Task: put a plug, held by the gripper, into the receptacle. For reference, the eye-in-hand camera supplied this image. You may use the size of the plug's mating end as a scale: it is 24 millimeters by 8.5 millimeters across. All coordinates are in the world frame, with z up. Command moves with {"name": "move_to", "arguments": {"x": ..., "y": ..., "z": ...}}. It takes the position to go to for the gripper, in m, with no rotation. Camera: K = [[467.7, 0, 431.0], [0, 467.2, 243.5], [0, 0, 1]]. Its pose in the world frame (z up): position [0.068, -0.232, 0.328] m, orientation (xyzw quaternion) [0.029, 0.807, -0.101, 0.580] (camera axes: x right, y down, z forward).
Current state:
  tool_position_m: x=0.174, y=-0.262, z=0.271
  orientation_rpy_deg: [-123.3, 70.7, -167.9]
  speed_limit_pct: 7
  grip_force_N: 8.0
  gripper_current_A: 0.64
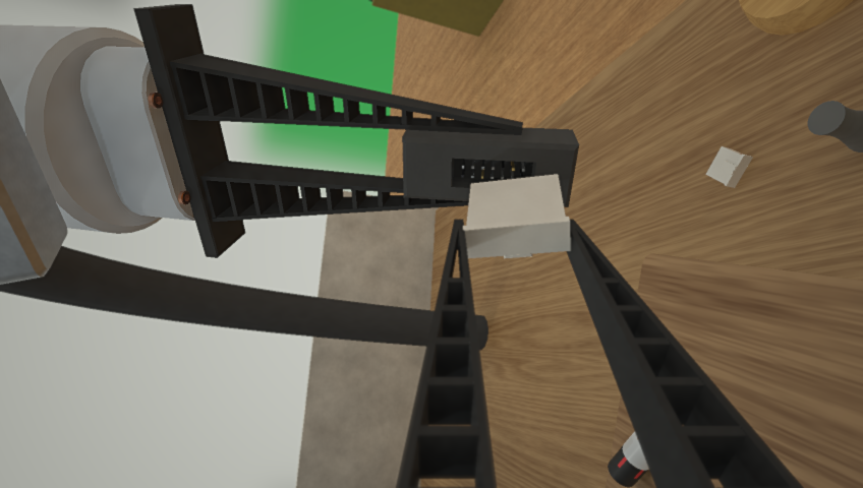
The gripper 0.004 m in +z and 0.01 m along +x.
{"name": "move_to", "arguments": {"x": 0.184, "y": -0.262, "z": 0.275}}

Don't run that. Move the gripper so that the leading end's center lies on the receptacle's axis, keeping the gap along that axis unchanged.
{"name": "move_to", "arguments": {"x": 0.176, "y": -0.263, "z": 0.277}}
